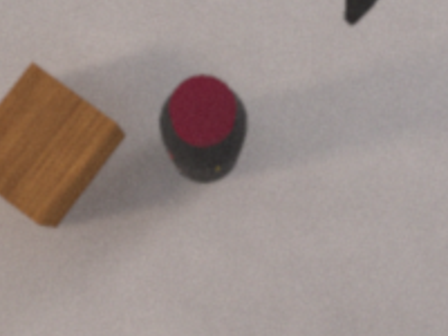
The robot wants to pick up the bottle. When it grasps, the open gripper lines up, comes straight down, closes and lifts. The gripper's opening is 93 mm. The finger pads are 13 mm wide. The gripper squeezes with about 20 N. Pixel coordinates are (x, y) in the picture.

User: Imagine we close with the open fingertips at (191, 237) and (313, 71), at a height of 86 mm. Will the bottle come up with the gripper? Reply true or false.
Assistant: false
